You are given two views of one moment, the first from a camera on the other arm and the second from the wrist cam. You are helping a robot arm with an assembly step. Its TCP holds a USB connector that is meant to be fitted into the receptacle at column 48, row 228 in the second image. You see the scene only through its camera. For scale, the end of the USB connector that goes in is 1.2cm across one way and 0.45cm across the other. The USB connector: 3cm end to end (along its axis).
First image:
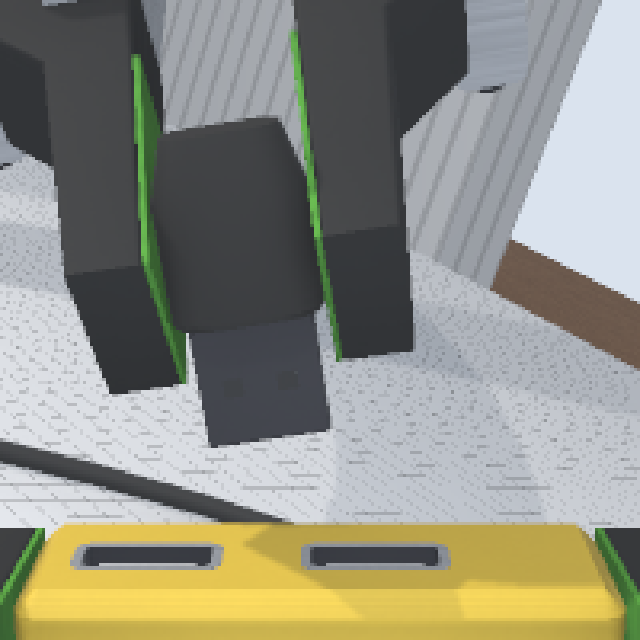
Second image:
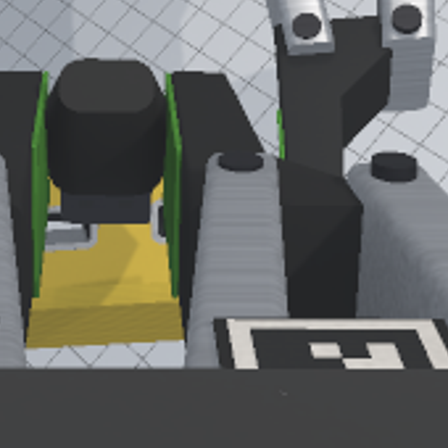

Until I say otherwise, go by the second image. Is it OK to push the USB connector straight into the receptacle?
Not yet. Swing the USB connector's tail end 9 degrees left, pivoting on its leading end. Move the USB connector 9 mm left and 7 mm to the far side. Then guide it straight in.
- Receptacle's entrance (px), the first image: [375, 556]
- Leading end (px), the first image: [270, 433]
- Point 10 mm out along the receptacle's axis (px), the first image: [376, 460]
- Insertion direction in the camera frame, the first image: [0.00, 0.93, 0.36]
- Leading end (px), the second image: [106, 209]
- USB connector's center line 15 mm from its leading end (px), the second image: [106, 151]
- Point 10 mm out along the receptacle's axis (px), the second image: [34, 195]
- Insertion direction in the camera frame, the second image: [0.15, 0.57, 0.81]
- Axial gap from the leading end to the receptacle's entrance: 12 mm
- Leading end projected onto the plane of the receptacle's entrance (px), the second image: [118, 248]
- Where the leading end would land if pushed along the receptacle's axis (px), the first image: [272, 542]
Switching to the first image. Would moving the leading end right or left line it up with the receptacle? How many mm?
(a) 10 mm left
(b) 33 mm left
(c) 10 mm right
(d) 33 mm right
c
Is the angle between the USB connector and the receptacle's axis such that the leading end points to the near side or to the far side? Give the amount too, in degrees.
1 degree to the far side
